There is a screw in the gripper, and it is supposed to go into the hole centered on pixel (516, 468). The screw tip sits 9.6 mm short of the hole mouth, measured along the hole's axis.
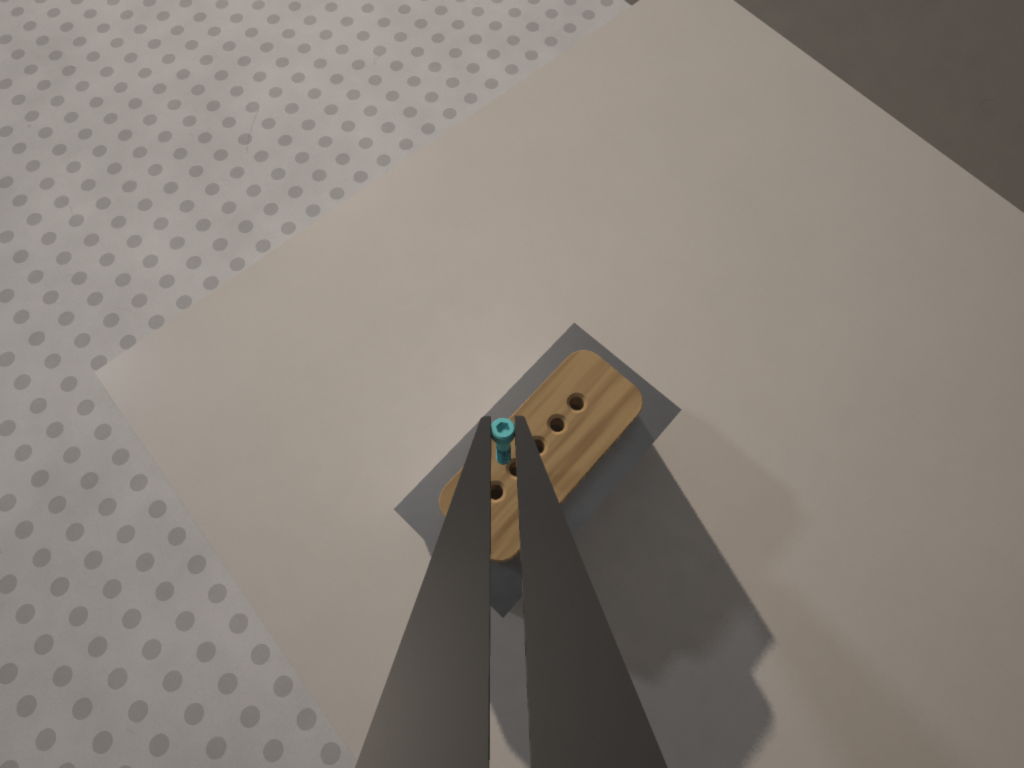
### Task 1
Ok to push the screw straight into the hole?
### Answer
No. Swing the screw's tail end 17 deg toward the bottom of the picture, pivoting on its leading end. Shift the screw 4.5 mm to the right and 1.6 mm toward the bottom of the picture. Then guide it straight in.
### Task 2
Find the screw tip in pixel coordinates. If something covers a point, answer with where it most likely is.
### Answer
(503, 458)
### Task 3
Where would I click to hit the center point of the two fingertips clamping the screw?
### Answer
(502, 423)
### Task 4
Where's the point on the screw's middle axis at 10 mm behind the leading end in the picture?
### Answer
(503, 443)
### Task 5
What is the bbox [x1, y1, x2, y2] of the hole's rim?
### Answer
[508, 460, 524, 476]
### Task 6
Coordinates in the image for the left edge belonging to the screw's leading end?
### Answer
(496, 458)
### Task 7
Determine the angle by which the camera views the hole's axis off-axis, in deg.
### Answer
10
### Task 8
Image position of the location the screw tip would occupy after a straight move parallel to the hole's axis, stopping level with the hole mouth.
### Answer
(503, 464)
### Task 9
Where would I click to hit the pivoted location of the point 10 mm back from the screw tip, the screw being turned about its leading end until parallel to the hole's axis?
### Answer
(503, 452)
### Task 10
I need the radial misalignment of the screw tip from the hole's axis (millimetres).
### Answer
4.7
